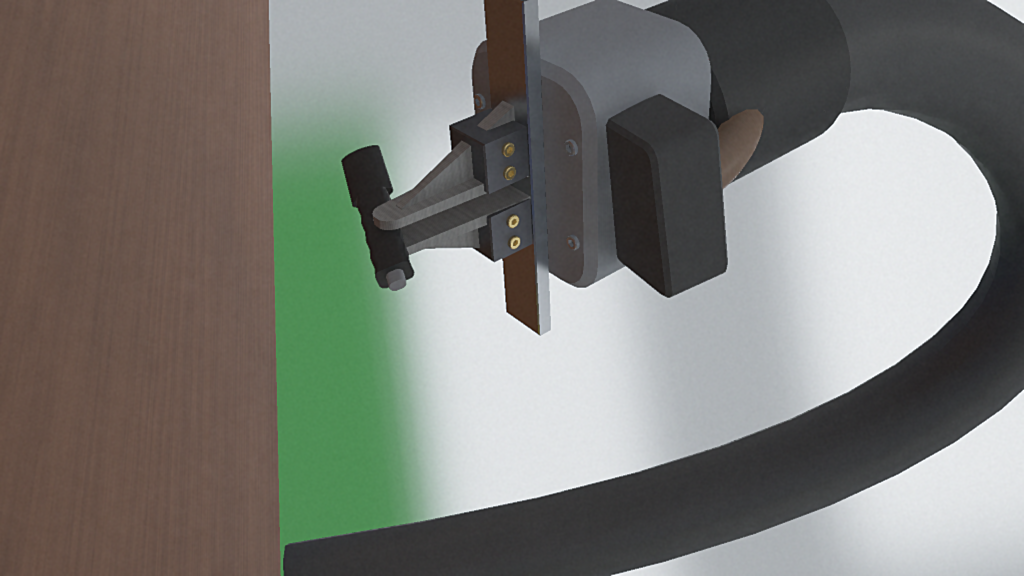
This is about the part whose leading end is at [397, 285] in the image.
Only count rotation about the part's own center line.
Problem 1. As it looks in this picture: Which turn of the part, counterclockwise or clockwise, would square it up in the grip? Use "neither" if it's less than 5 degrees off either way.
Clockwise
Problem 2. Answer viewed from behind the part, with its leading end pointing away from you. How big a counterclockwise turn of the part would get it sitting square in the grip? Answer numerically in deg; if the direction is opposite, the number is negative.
14
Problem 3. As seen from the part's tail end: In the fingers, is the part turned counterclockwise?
No
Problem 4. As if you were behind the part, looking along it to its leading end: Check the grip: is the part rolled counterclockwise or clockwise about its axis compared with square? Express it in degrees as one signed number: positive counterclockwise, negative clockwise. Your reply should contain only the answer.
-14
